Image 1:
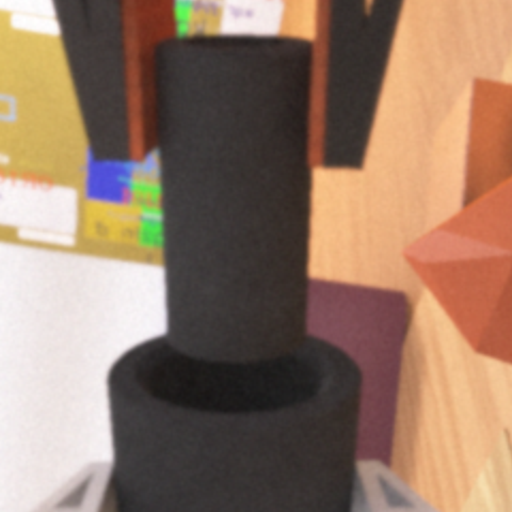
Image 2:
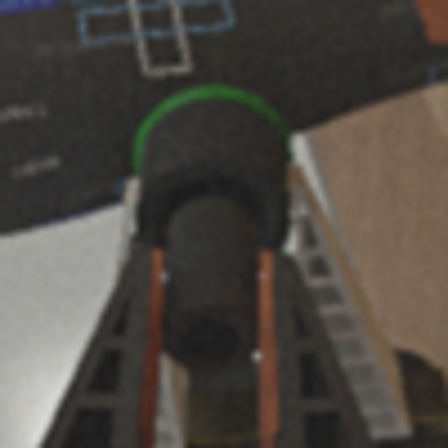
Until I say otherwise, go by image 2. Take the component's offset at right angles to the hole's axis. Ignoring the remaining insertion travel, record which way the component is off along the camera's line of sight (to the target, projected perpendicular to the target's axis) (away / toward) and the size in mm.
Toward, 1 mm
